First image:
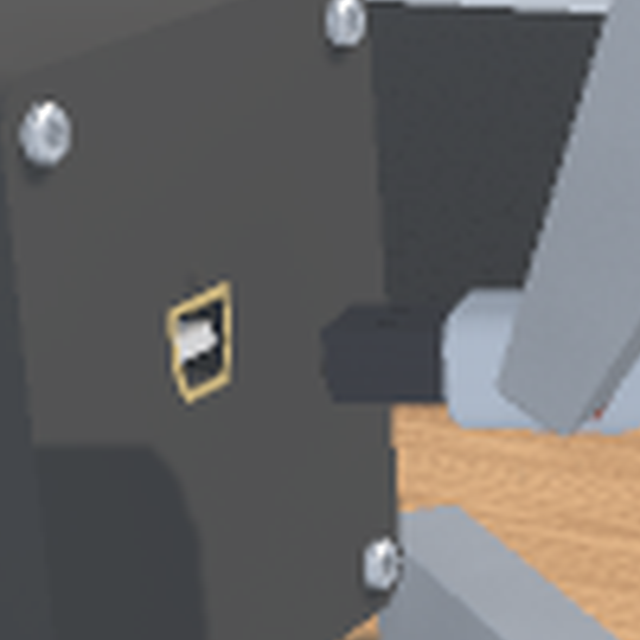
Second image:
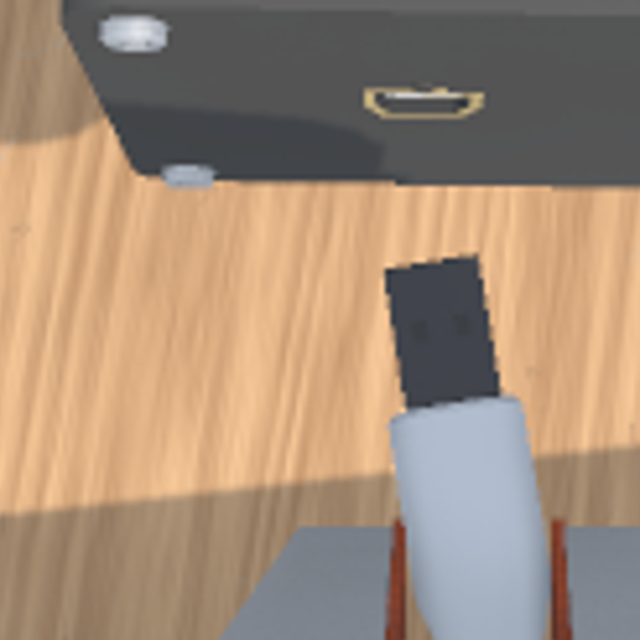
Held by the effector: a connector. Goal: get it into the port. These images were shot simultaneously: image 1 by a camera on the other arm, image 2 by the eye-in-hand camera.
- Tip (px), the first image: (337, 354)
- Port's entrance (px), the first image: (201, 345)
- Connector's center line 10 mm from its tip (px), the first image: (441, 357)
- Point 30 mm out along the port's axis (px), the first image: (486, 372)
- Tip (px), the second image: (431, 267)
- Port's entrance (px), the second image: (422, 103)
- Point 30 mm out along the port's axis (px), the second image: (417, 457)
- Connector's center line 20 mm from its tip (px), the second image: (470, 505)
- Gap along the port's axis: 14.2 mm
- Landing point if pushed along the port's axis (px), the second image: (433, 103)
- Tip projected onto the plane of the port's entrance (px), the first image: (207, 341)
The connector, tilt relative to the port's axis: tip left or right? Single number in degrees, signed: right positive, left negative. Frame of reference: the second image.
-10
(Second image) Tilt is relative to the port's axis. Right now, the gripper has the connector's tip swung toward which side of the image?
Left
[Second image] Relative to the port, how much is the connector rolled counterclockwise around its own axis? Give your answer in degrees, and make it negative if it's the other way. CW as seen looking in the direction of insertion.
3
